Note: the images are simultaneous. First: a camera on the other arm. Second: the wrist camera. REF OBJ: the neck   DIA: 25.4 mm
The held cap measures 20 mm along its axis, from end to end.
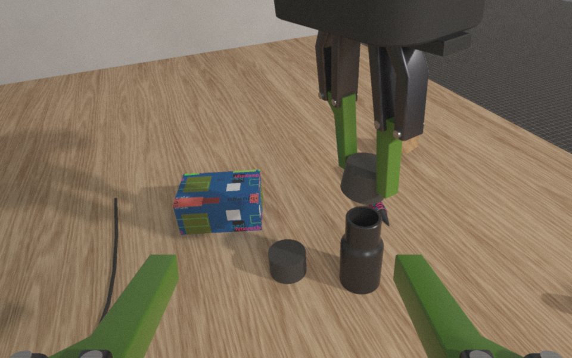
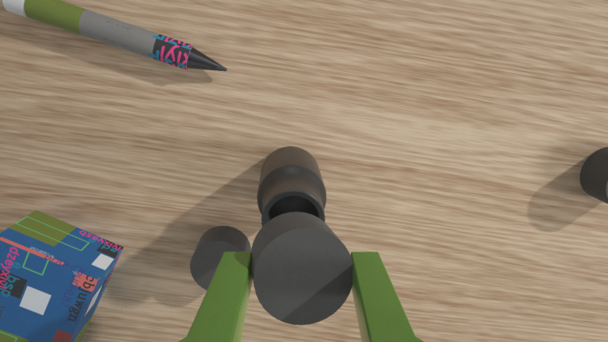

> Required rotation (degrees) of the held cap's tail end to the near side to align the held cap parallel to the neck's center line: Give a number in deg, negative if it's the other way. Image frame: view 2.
-8

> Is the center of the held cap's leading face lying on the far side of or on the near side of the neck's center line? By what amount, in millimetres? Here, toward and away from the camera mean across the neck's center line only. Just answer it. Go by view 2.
2 mm to the far side

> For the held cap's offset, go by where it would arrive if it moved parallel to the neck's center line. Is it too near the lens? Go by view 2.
No

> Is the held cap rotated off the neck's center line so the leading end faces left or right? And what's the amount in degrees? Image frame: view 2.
7° left

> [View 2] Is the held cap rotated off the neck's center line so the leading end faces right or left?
Left
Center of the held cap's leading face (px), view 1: (362, 190)
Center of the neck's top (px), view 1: (363, 216)
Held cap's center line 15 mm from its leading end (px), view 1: (367, 172)
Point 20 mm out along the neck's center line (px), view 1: (365, 193)
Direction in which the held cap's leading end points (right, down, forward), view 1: [-0.12, 0.80, 0.59]
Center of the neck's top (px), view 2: (293, 220)
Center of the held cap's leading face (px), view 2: (294, 254)
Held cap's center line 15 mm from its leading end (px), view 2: (301, 270)
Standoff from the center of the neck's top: 24 mm
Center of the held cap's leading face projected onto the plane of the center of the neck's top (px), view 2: (293, 226)
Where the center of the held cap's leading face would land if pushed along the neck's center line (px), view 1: (360, 217)

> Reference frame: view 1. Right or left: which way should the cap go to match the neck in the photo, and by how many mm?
Right, 2 mm

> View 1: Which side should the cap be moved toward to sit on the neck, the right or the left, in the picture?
right
